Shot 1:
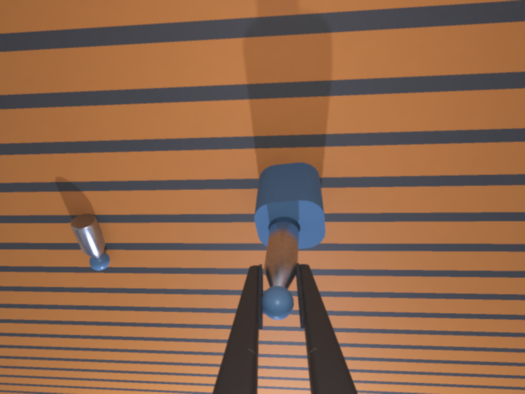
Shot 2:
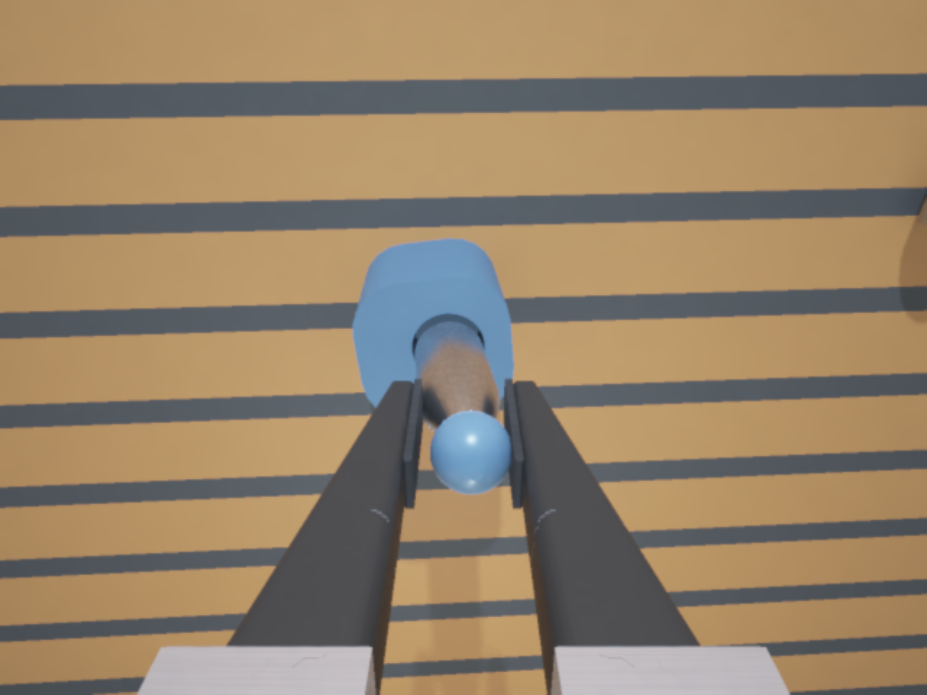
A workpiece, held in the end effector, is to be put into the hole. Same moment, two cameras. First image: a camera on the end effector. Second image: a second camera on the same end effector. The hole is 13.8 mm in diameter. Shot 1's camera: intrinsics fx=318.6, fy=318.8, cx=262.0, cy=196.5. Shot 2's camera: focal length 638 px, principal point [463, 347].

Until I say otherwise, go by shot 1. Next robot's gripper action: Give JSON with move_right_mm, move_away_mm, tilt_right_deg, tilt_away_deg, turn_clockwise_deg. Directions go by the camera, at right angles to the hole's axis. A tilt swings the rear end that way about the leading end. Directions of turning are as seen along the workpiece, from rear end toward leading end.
{"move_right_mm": 0.0, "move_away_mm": 0.1, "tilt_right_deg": 3, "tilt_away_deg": -1, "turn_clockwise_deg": 0}
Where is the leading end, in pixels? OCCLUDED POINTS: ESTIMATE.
[284, 231]
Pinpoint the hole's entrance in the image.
[284, 228]
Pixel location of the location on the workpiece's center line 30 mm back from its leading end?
[278, 292]
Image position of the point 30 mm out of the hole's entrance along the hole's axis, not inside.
[283, 287]
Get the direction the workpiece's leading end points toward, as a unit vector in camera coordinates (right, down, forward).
[0.12, -0.64, 0.76]
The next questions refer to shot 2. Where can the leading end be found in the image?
[448, 352]
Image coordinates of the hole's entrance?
[448, 347]
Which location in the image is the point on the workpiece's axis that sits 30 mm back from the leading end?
[467, 436]
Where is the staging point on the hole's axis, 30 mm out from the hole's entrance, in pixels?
[455, 431]
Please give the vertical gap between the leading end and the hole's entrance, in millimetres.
2.0 mm
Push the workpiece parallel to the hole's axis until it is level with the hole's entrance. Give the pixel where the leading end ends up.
[448, 348]
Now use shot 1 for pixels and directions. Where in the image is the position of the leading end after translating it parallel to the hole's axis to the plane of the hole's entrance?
[284, 228]
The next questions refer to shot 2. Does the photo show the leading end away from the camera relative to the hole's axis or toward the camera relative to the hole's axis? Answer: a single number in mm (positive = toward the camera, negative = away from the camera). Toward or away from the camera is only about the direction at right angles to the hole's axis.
-0.1
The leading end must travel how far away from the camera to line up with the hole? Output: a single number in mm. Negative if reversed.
-0.1
